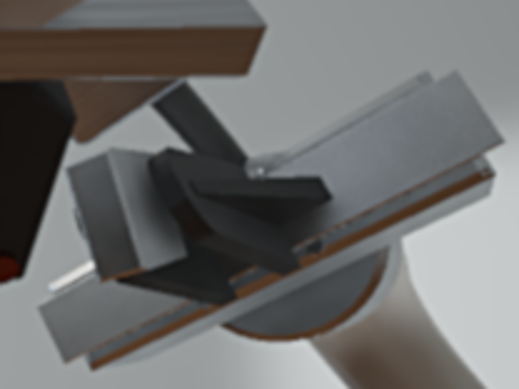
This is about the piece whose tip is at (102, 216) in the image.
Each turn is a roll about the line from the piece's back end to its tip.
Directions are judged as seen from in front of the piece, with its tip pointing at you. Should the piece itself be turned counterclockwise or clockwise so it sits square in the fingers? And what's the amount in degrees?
13° counterclockwise

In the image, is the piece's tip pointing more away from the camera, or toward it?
Toward
